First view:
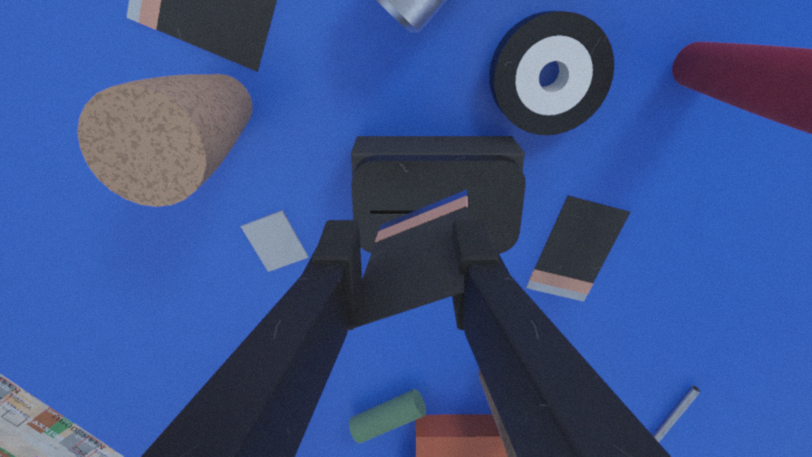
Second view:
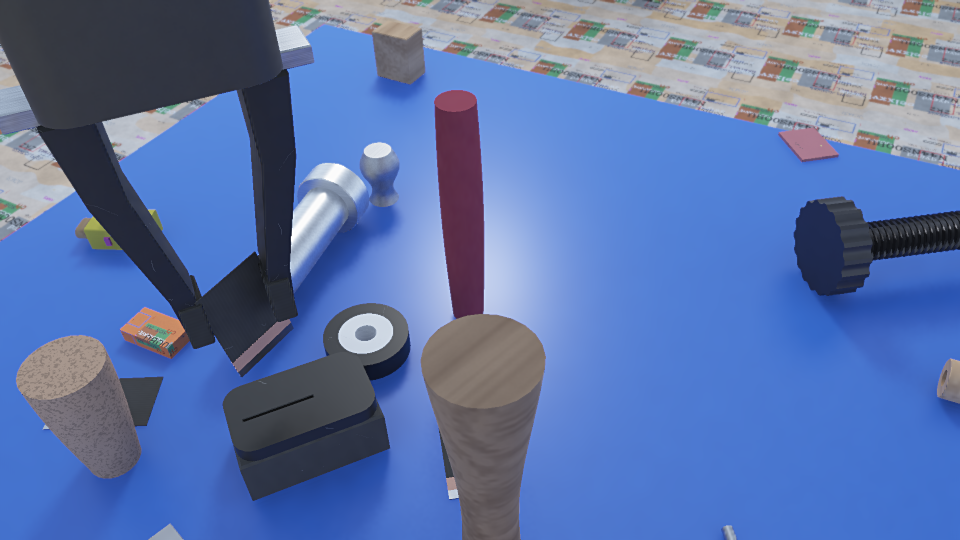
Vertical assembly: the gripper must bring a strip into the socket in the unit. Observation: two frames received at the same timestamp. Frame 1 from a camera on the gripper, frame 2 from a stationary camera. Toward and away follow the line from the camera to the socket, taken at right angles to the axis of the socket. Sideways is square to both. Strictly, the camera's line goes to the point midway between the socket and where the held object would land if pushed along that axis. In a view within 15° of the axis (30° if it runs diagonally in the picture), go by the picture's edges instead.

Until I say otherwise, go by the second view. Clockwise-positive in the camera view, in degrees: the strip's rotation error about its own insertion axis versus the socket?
-28°
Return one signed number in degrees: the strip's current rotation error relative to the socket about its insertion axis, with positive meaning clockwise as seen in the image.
-28
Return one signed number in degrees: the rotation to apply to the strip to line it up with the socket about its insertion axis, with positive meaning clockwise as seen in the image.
28
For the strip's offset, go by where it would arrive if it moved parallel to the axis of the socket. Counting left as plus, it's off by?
-2.7 mm
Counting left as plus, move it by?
2.7 mm
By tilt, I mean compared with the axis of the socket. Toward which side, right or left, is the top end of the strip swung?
left
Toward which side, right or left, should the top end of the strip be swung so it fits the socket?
right
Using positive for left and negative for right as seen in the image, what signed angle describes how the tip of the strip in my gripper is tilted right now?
-7°
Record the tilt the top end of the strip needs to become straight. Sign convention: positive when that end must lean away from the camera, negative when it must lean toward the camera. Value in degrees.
4°
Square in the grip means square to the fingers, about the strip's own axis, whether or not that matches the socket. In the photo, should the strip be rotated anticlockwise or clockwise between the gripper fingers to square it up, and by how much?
It should be rotated 28° clockwise between the fingers.
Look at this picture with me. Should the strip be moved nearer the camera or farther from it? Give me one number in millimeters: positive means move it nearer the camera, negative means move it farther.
+10.8 mm
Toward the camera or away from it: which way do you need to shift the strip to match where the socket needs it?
Toward
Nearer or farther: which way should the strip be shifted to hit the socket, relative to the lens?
Nearer
